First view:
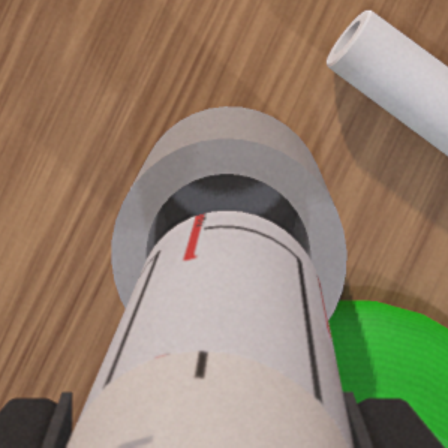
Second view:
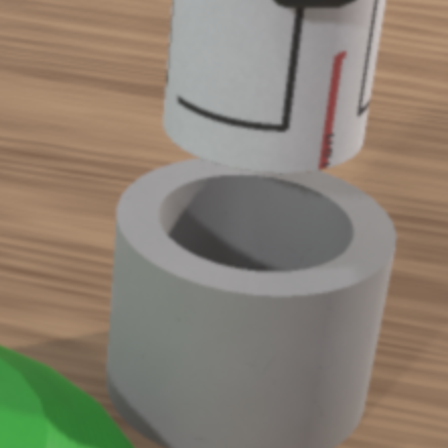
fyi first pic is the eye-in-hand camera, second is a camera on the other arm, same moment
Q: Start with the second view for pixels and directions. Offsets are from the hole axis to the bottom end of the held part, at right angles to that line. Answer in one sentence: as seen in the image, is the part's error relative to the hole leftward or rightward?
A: Its error is leftward.
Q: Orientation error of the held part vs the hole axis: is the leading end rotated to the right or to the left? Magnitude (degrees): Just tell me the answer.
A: right, 1°
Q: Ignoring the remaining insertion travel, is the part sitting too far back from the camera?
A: No.
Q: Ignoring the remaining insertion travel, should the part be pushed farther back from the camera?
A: Yes.
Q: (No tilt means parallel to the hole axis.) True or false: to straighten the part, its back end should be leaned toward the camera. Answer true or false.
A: true
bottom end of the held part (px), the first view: (229, 302)
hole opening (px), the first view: (227, 255)
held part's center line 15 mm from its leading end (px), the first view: (222, 365)
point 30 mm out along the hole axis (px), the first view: (222, 366)
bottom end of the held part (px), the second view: (262, 131)
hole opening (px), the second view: (255, 220)
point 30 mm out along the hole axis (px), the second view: (283, 8)
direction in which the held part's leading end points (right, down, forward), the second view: [-0.05, 0.84, 0.55]
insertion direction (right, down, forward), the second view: [-0.06, 0.82, 0.57]
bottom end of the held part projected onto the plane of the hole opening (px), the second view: (250, 222)
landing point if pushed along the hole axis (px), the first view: (230, 261)
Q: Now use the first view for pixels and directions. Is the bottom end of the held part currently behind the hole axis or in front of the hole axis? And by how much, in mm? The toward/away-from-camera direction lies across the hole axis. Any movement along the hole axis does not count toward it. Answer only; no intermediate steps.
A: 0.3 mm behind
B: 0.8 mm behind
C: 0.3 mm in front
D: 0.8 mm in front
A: B
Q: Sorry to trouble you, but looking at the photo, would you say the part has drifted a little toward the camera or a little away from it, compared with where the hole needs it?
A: away
